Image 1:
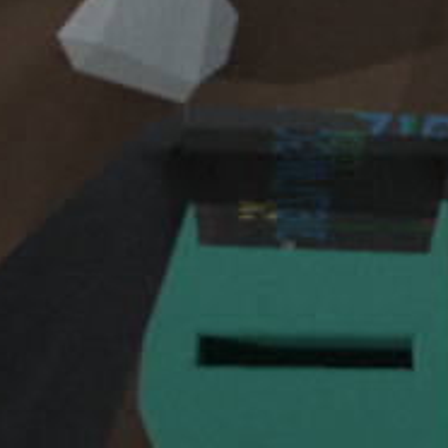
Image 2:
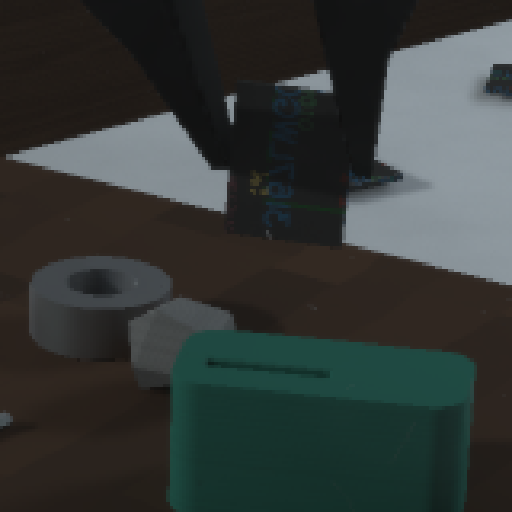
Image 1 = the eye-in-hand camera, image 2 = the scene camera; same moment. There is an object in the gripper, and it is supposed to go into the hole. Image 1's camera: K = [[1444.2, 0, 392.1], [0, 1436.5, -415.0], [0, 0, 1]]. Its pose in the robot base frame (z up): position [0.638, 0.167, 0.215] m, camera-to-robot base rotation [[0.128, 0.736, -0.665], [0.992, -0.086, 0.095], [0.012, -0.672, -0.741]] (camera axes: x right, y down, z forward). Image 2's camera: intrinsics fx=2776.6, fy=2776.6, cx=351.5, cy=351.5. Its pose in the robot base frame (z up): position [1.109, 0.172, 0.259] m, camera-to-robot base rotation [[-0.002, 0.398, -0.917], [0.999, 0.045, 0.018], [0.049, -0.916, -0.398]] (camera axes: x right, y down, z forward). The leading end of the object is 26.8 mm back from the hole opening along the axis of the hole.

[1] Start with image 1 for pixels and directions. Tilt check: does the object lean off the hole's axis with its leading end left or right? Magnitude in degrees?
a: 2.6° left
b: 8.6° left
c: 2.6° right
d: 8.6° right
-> a
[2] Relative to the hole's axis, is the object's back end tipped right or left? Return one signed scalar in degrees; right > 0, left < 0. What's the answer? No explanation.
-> 2.6
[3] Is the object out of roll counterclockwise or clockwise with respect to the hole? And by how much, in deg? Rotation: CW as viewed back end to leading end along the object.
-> Clockwise, 0.4°
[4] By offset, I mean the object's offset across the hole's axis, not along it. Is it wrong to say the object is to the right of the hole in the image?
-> No
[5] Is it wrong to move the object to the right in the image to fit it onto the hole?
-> Yes
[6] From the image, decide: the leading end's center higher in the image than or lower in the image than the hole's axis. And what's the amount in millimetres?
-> Higher, 4 mm
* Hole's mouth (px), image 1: (305, 350)
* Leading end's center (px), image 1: (314, 240)
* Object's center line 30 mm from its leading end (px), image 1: (320, 130)
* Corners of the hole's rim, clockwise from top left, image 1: (198, 333), (414, 336), (414, 368), (195, 365)
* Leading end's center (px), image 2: (283, 239)
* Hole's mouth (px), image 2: (267, 367)
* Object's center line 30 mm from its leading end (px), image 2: (295, 97)
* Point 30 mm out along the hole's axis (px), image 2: (273, 230)
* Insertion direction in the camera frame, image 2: [-0.05, 0.92, 0.40]
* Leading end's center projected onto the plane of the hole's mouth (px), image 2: (278, 360)
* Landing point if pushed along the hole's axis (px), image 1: (320, 315)
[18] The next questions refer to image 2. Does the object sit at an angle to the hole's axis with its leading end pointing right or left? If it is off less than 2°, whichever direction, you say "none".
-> Left
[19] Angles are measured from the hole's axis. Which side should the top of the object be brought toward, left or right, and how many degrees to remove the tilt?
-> Left, 2.5°
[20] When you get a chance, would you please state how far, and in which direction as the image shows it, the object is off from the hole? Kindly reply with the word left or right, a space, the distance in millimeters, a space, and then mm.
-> right 2 mm
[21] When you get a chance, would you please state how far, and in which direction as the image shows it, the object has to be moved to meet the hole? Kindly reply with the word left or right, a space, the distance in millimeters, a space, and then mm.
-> left 2 mm
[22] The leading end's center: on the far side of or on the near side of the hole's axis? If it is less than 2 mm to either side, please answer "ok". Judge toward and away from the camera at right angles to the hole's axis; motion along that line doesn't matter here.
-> Far side
